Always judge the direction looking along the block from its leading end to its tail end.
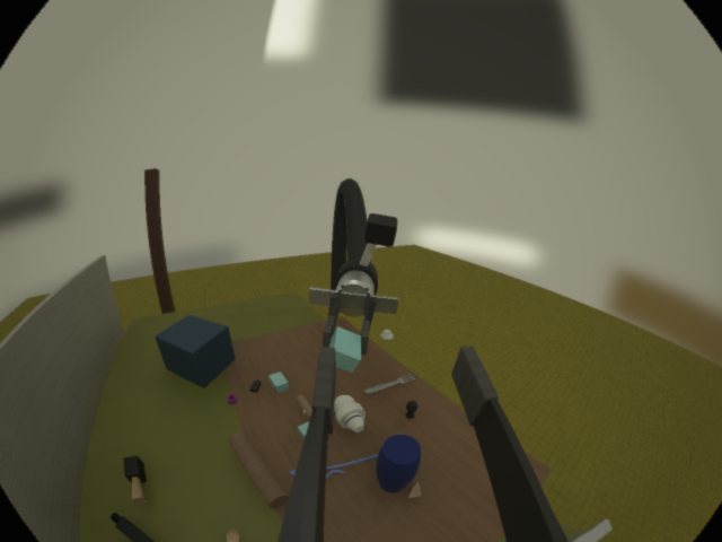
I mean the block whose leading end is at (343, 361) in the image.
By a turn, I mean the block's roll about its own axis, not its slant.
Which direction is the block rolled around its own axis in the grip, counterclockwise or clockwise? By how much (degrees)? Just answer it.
clockwise, 20 degrees
